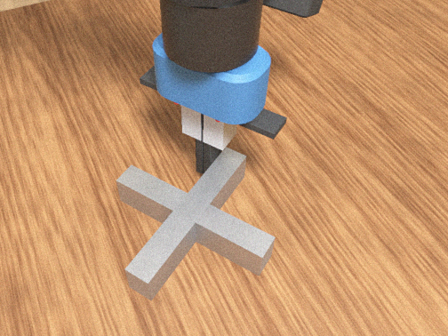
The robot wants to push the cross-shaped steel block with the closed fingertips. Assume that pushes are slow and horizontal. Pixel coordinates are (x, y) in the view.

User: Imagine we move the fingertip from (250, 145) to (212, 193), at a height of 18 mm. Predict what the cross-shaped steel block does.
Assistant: It slides along with almost no turn.
